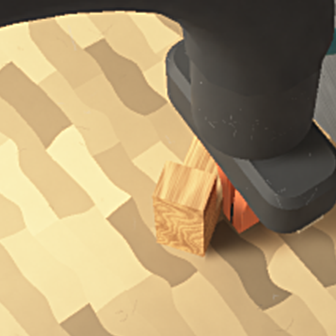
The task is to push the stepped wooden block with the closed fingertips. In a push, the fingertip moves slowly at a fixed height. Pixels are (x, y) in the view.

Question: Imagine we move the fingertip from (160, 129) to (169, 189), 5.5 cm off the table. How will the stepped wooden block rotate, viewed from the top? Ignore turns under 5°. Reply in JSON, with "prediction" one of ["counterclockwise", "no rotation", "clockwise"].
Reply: {"prediction": "counterclockwise"}
